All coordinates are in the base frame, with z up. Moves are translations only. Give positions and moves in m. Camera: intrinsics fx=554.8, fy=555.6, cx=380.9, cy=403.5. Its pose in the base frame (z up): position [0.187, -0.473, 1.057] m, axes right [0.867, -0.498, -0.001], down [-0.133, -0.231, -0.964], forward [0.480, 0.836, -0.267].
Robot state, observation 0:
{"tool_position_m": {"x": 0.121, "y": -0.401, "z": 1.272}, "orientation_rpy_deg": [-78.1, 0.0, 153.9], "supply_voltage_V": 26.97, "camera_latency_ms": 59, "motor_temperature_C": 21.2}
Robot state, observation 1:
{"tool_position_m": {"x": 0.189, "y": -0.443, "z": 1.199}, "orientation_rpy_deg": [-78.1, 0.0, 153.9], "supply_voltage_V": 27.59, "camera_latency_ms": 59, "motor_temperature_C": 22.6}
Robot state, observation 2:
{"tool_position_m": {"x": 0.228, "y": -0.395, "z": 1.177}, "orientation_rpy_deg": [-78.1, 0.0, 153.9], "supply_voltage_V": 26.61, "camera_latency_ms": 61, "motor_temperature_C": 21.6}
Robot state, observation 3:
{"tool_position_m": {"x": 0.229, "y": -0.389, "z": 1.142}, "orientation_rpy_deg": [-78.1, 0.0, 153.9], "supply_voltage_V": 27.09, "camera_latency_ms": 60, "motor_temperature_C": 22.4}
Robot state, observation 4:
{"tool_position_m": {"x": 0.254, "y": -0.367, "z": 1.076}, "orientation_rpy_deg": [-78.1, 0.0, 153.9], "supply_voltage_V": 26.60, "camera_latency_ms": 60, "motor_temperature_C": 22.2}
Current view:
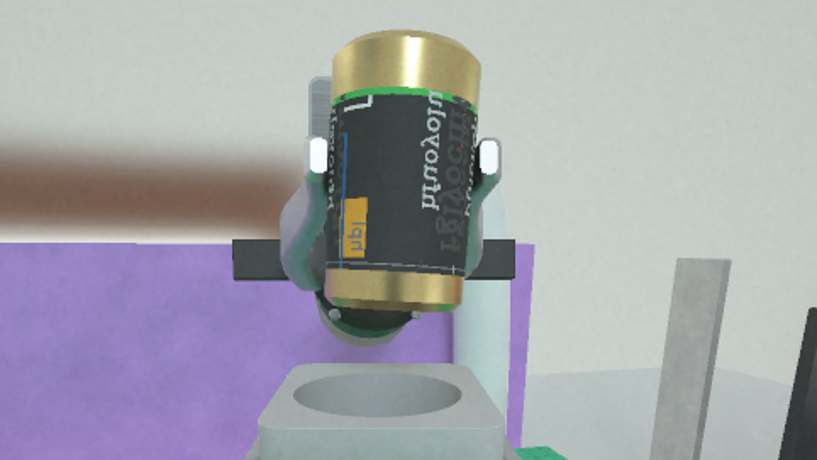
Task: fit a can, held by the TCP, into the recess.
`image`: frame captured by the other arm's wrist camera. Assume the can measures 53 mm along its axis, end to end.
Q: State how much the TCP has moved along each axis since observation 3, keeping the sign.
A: {"x": 0.025, "y": 0.022, "z": -0.066}
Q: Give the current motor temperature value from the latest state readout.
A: 22.2 C
